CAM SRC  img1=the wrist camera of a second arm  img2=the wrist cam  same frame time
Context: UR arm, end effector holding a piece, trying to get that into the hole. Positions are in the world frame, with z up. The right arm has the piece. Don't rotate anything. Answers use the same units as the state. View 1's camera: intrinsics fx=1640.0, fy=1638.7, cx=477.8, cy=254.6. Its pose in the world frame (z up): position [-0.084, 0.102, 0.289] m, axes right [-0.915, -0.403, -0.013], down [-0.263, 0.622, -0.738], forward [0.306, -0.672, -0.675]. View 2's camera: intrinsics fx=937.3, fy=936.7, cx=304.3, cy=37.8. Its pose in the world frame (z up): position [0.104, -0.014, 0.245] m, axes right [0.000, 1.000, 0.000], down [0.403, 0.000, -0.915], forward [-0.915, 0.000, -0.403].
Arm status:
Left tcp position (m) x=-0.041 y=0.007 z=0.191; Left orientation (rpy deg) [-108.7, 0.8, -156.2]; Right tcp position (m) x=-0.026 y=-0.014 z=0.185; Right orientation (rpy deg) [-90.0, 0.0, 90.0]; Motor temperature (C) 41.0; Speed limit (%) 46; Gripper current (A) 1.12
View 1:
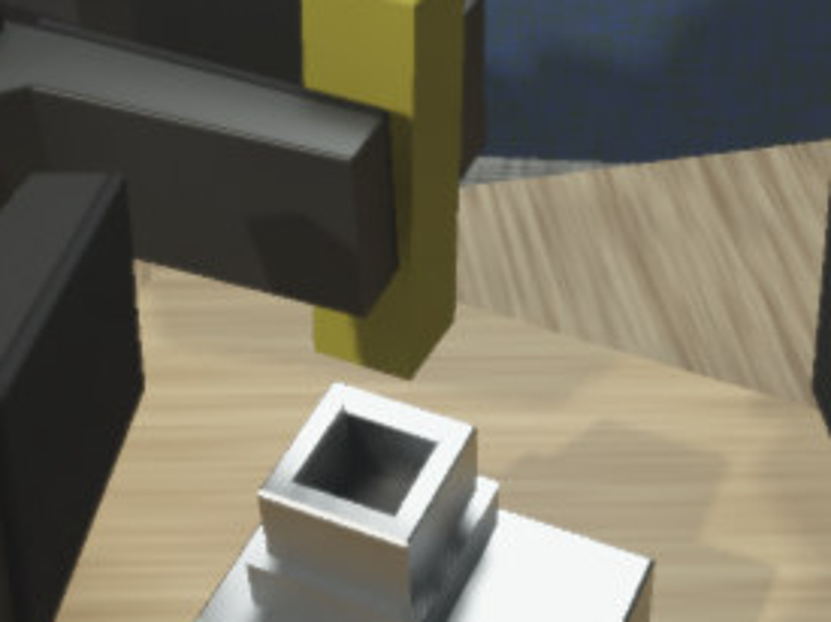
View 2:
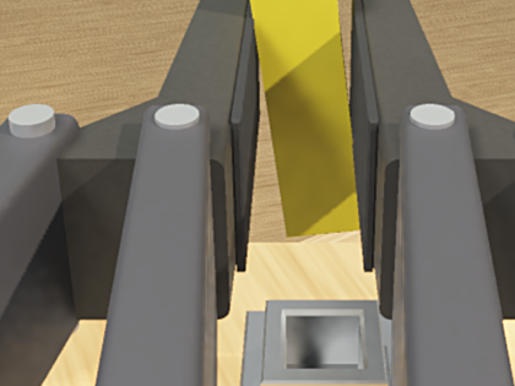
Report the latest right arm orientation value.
[-90.0, 0.0, 90.0]
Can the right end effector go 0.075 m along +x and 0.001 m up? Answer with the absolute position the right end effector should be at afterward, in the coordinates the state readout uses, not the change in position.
x=0.049 y=-0.014 z=0.186
